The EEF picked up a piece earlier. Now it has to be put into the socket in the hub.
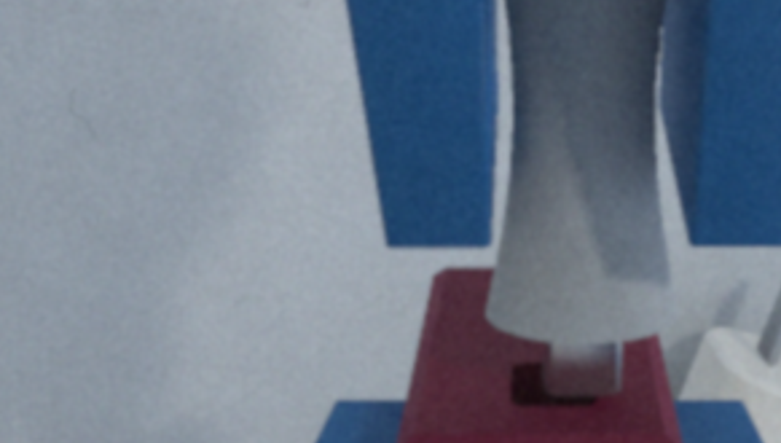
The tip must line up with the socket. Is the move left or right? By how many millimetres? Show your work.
Tip at [581, 377], socket at [553, 383]
Gap along the axis ≈ 0.5 mm
Pushed straight in, it lands at [581, 383]
Its miss has a component of 27.9 px right
Scale that way ≈ 13.93 px/mm
Offset = 27.9 / 13.93 = 2.0 mm
Answer: left, 2.0 mm
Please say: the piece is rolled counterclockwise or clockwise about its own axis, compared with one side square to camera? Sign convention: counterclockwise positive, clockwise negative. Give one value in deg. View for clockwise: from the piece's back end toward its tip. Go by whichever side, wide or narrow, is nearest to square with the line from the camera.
3
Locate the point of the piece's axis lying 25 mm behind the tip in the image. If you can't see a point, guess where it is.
[584, 36]
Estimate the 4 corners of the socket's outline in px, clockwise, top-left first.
[511, 362], [594, 362], [598, 406], [509, 406]
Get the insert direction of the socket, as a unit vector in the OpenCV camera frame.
[0.00, 0.97, 0.24]
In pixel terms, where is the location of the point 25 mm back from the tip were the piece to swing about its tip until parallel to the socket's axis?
[584, 36]
